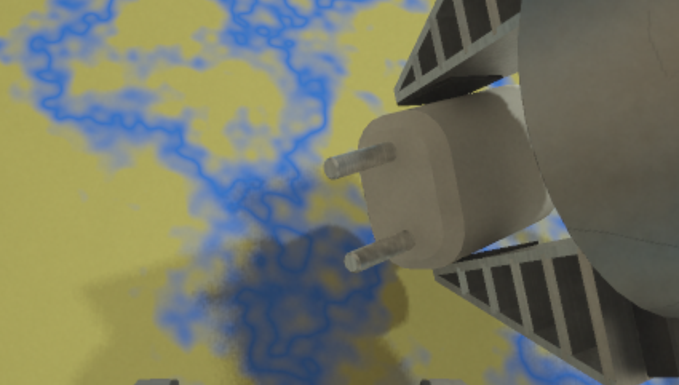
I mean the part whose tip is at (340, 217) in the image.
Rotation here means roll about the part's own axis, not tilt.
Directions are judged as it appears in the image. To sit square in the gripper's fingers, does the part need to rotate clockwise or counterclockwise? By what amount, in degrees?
counterclockwise, 8 degrees
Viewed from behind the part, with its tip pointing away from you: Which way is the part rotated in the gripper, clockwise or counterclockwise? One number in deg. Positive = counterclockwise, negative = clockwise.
8
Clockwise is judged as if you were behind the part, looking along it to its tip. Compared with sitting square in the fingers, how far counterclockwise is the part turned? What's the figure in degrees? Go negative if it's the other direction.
8
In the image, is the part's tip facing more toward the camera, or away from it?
toward
